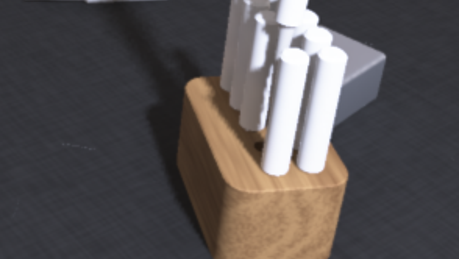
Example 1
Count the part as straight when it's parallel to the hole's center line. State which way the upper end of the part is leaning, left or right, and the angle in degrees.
Right, 2.5 degrees
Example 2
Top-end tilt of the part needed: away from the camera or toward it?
The top end needs tilting 4.8° toward the camera.
